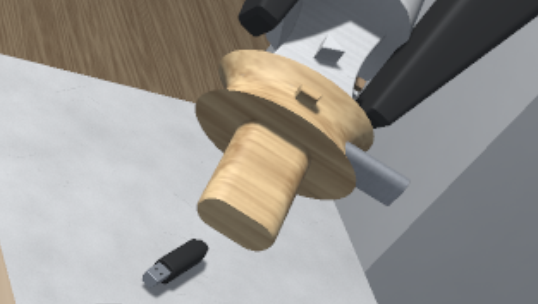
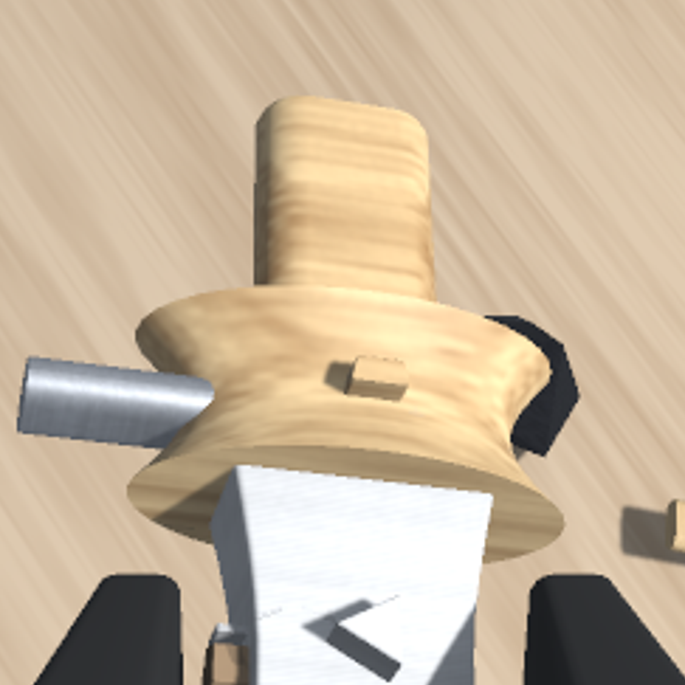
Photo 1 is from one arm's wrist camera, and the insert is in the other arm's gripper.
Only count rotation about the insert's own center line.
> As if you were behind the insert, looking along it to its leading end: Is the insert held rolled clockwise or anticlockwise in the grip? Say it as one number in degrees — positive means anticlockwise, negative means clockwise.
-13
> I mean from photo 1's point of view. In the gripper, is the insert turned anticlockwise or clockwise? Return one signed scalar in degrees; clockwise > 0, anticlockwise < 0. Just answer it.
-13
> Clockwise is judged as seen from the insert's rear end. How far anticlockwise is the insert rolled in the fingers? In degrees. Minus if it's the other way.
-13
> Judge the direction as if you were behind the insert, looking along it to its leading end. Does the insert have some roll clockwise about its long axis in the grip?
yes
